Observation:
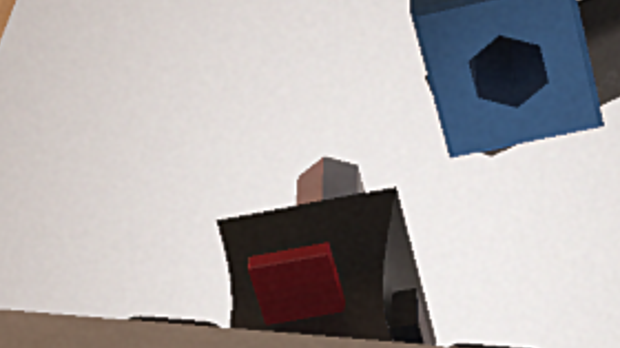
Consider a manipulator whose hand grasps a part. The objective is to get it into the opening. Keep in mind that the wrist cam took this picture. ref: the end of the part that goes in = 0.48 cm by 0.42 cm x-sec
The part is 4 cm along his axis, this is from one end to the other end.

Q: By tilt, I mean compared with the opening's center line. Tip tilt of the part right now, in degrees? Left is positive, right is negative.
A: +2°
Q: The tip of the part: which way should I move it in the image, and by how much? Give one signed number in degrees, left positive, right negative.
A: -2°
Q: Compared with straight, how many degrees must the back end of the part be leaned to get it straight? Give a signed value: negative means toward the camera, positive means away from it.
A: -3°
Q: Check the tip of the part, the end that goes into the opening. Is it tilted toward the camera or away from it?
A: Toward the camera
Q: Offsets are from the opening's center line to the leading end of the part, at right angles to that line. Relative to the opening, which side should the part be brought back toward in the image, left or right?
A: Right
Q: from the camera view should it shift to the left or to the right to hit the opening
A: to the right
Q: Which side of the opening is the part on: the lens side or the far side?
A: the far side
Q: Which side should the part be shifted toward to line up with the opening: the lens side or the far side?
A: the lens side
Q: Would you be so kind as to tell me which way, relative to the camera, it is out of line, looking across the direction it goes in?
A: Away from the camera
